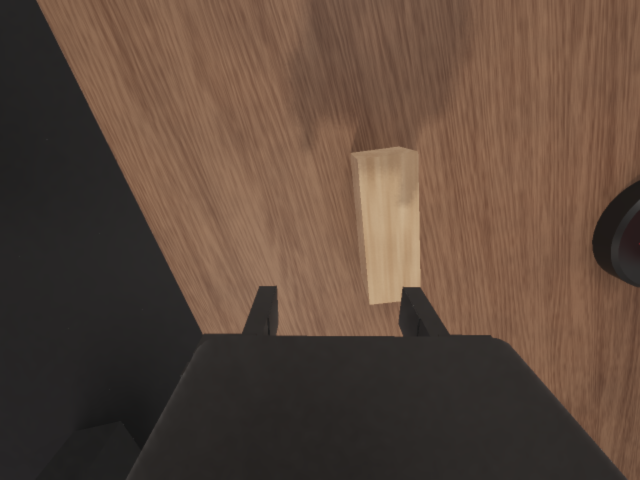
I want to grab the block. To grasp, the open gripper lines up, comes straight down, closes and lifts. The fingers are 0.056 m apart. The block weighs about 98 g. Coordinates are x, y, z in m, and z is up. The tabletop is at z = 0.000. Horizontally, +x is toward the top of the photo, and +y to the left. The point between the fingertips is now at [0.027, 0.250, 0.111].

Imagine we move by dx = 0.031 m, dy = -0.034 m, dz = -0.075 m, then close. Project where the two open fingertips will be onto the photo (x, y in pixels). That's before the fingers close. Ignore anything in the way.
[342, 200] and [428, 201]

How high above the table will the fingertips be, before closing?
0.036 m

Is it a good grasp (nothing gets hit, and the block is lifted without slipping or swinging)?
Yes

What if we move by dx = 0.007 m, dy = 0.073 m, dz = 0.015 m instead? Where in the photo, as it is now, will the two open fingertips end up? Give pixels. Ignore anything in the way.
[90, 311] and [229, 312]

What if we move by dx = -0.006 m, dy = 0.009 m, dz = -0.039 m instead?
[271, 276] and [367, 277]
